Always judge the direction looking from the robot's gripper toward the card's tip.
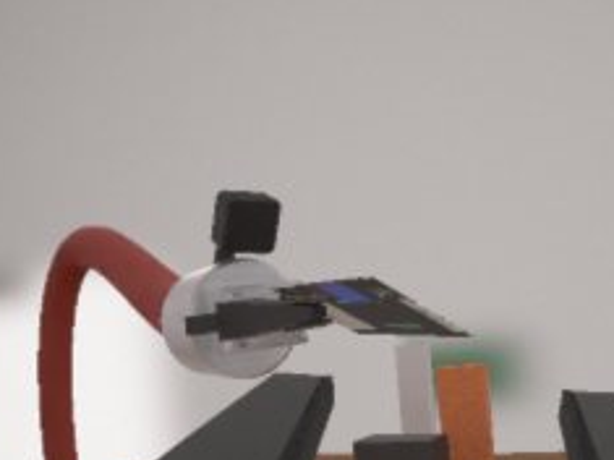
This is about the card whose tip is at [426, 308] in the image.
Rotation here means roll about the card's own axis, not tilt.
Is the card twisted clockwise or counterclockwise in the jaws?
Counterclockwise
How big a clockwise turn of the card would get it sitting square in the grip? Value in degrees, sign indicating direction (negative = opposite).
30
